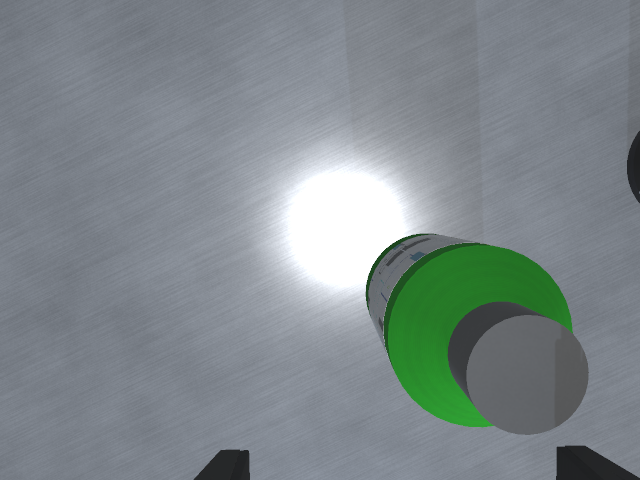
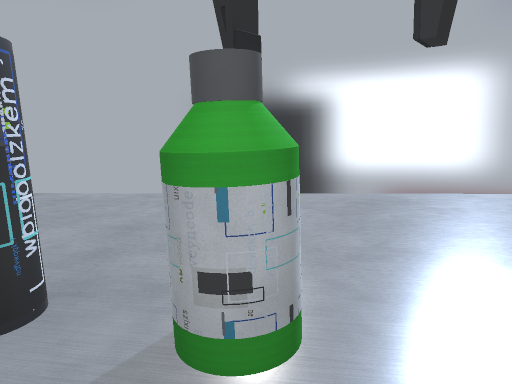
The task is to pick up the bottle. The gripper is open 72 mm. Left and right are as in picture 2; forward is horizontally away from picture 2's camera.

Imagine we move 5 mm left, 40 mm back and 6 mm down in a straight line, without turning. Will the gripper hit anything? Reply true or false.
true
